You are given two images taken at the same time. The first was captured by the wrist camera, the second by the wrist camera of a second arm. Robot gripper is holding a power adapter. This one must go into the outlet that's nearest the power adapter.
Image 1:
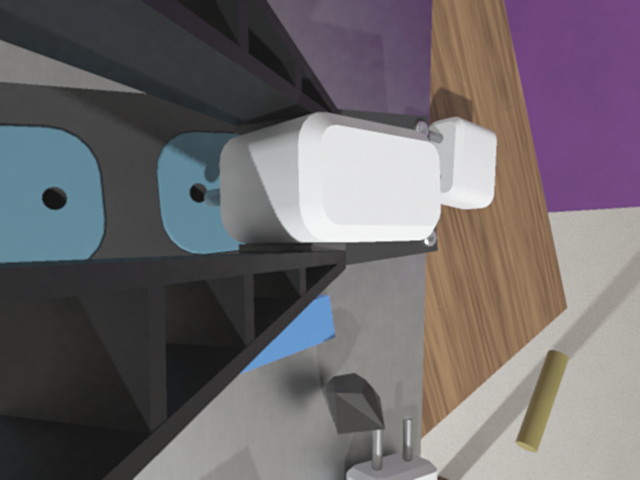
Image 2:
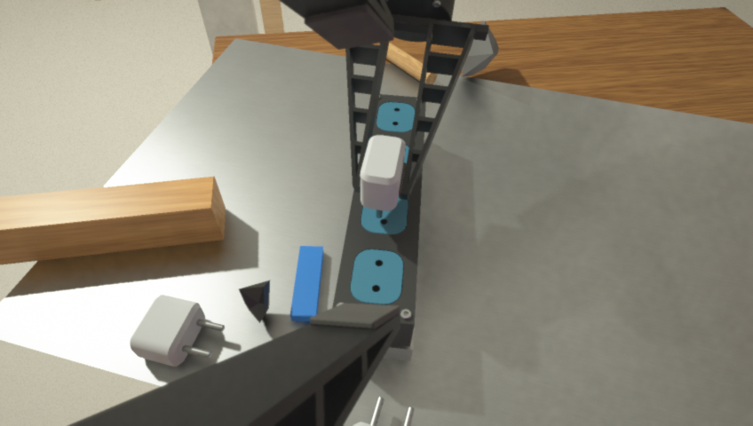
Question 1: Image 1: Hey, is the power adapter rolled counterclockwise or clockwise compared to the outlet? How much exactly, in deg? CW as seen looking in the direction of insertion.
5° clockwise
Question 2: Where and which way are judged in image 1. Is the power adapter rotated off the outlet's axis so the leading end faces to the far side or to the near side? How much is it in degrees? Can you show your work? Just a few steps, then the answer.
Leading end at (242, 200)
50 mm back along its center line: (386, 180)
If it were straight, that would be at (374, 179)
The difference has a component of 11.4 px to the far side
At about 3.65 px/mm, that's 11.4 / 3.65 = 3.1 mm
Its tail end leans asin(3.1 / 50) = 4° that way, so its leading end points to the near side
So: 4° to the near side
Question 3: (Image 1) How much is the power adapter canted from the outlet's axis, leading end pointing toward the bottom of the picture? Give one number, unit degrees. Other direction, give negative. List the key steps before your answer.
Leading end at (242, 200)
50 mm back along its center line: (386, 180)
If it were straight, that would be at (374, 179)
The difference has a component of 2.3 px toward the bottom of the picture
At about 5.17 px/mm, that's 2.3 / 5.17 = 0.4 mm
Its tail end leans asin(0.4 / 50) = 0° that way
So: 0
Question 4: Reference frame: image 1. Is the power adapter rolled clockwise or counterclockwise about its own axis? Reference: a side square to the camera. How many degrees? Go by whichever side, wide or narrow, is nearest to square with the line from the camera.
9° clockwise
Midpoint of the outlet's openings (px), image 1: (230, 191)
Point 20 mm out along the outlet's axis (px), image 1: (271, 184)
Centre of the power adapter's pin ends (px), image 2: (381, 205)
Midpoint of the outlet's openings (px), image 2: (385, 211)
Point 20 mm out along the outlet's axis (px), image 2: (386, 192)
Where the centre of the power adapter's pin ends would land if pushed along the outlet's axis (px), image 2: (381, 210)
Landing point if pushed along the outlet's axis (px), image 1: (231, 201)
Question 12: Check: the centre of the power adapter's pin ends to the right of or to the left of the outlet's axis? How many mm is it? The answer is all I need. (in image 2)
2.7 mm left
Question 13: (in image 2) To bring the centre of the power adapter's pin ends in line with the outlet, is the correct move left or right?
Right
